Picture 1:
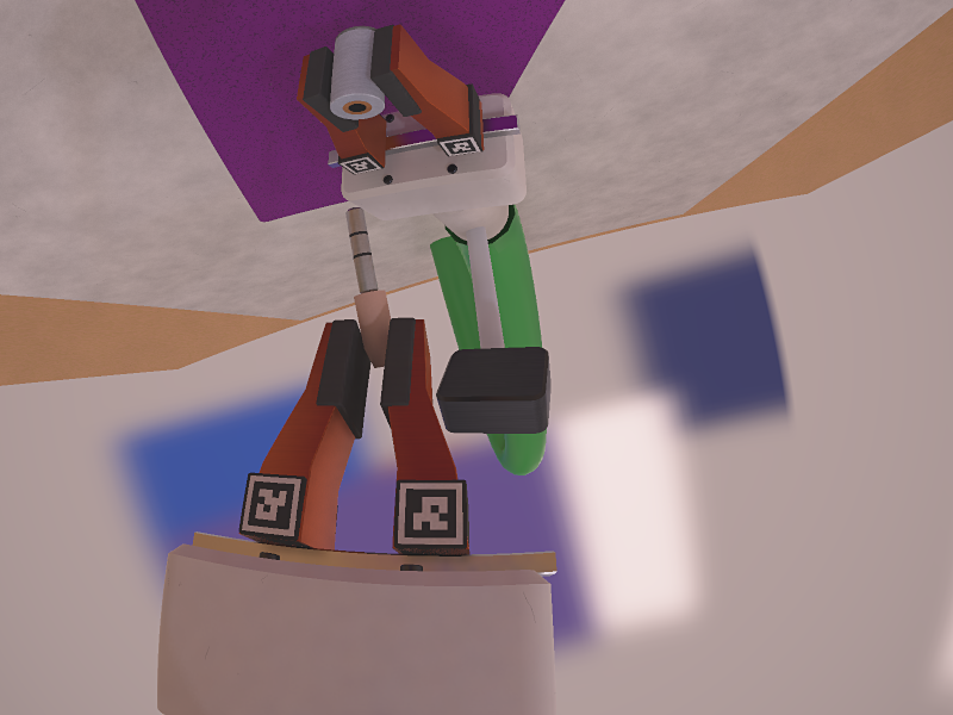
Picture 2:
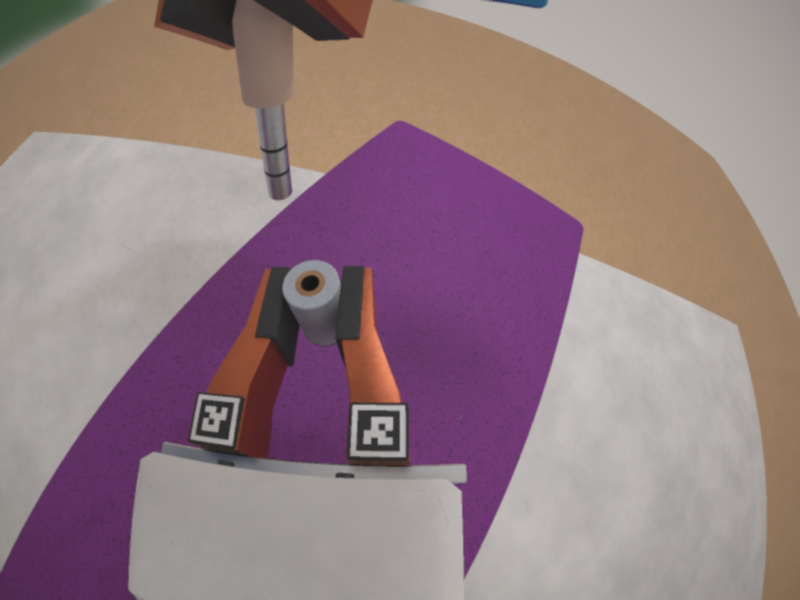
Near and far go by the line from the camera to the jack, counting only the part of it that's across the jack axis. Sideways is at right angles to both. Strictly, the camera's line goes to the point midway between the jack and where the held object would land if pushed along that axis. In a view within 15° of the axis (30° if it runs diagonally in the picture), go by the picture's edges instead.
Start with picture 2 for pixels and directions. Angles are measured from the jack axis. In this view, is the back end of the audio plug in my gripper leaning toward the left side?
No
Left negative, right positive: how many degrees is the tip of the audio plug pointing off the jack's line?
-7°
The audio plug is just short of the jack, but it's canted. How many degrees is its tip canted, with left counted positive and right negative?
+7°
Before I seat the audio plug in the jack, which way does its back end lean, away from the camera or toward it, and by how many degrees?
Toward the camera, by 5 degrees.
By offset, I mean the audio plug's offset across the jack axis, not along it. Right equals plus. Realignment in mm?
-1 mm
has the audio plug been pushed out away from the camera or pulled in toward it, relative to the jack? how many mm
pushed out away from the camera, 1 mm
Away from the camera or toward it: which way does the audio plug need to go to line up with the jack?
toward
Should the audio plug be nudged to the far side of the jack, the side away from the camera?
No
